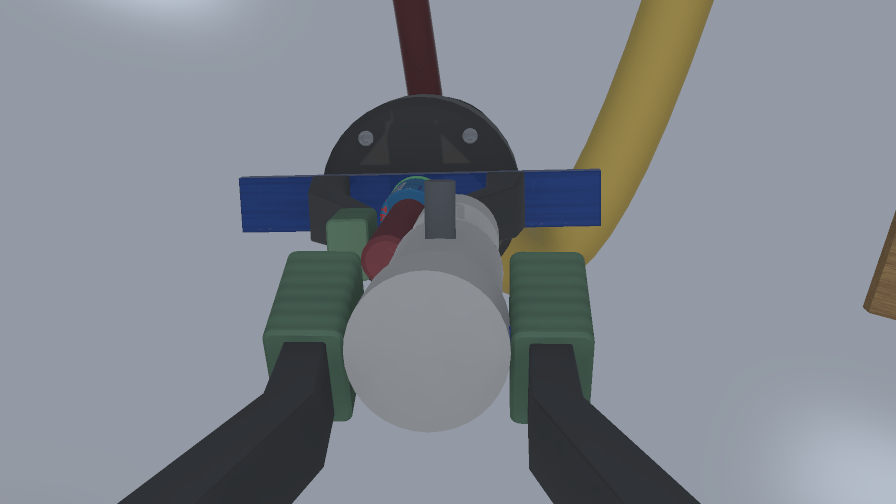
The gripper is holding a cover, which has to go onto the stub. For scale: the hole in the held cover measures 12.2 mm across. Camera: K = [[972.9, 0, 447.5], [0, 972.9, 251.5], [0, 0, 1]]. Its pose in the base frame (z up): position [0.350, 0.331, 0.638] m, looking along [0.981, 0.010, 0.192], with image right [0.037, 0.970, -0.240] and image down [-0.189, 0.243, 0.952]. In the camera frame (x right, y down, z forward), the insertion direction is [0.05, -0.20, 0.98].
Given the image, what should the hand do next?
Shift the cover 1.72 cm left and 0.99 cm down in the image. Then push it straight on.

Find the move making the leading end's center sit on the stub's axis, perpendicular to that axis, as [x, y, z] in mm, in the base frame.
[0.4, -14.3, 13.8]

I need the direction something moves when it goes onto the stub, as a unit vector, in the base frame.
[1.00, 0.01, -0.02]

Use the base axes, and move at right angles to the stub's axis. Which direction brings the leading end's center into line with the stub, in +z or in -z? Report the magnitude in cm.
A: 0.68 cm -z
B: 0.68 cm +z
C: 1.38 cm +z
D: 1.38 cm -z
C

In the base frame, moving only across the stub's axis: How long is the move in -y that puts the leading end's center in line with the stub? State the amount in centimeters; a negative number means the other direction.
1.43

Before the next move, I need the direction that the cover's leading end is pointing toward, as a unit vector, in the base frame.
[1.00, 0.02, -0.01]

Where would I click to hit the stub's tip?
(385, 261)

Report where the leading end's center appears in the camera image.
(456, 236)

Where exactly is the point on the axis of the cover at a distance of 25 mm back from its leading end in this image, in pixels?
(450, 260)

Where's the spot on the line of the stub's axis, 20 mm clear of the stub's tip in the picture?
(374, 281)

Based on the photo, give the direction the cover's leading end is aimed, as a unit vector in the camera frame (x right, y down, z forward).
[0.05, -0.19, 0.98]

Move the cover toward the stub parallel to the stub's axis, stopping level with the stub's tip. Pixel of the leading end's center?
(460, 219)
